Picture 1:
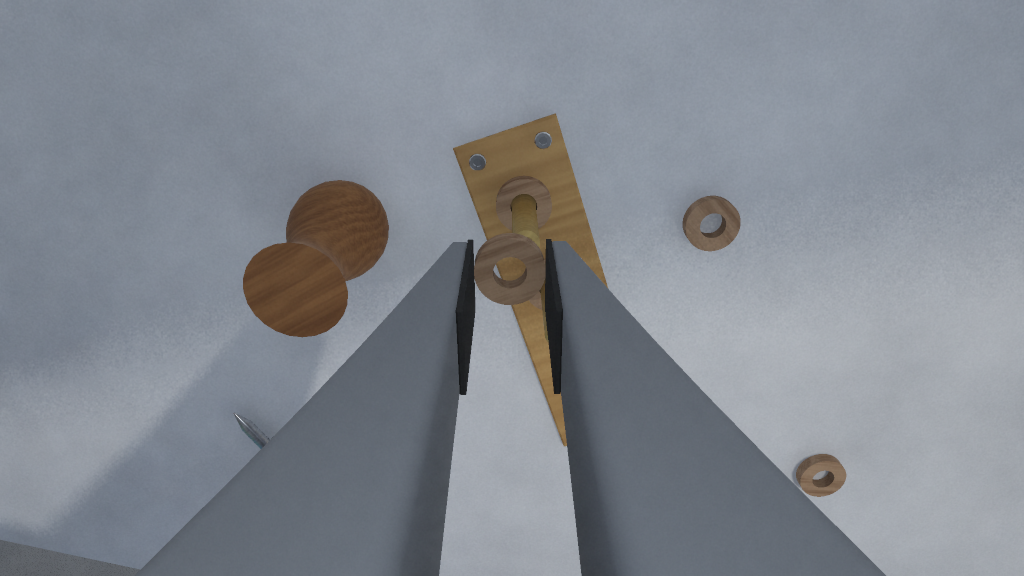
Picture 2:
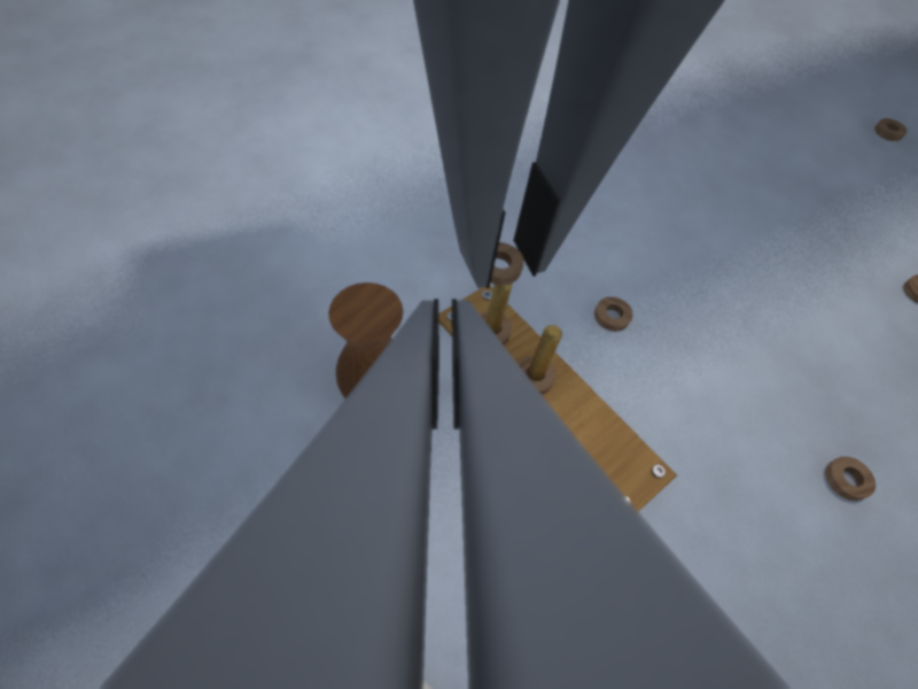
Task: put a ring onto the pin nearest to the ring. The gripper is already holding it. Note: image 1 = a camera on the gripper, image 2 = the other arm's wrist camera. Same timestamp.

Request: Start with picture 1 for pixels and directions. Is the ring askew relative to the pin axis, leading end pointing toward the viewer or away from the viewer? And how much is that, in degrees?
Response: Toward, 1.0°
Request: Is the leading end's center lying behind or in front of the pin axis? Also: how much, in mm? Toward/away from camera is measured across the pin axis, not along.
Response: Behind, 0.8 mm
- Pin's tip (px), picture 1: [526, 245]
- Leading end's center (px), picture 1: [509, 265]
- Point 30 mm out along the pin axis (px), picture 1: [529, 298]
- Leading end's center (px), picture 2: [498, 267]
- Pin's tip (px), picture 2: [504, 281]
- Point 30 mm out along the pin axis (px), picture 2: [518, 223]
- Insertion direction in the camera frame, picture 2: [-0.06, 0.53, 0.85]
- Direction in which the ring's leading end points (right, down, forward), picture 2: [-0.11, 0.53, 0.84]
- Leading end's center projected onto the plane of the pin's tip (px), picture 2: [494, 285]
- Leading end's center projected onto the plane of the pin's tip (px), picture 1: [509, 248]
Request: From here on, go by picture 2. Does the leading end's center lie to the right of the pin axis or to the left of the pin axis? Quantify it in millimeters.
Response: Left, 2.9 mm
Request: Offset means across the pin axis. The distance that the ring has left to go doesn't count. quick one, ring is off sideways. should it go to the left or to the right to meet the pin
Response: to the right
